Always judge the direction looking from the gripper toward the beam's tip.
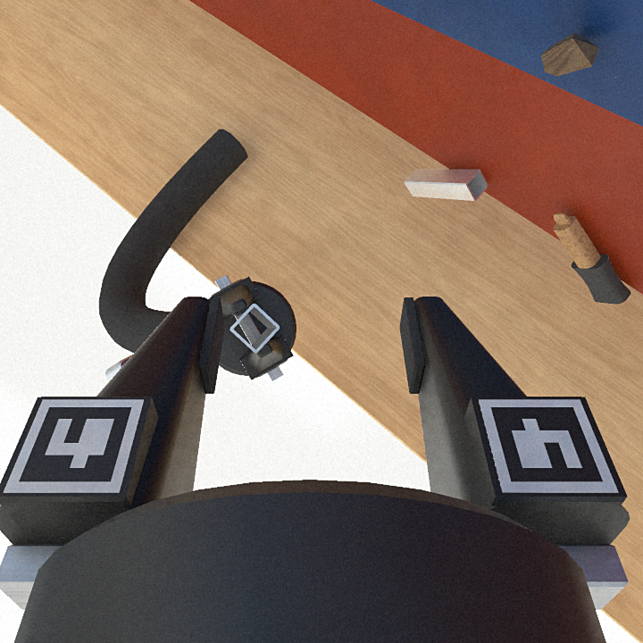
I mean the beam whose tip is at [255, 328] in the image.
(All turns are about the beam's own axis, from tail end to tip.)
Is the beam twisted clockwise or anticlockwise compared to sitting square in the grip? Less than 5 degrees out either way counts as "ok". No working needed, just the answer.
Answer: Clockwise

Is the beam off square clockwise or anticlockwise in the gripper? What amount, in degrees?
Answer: 18 degrees clockwise
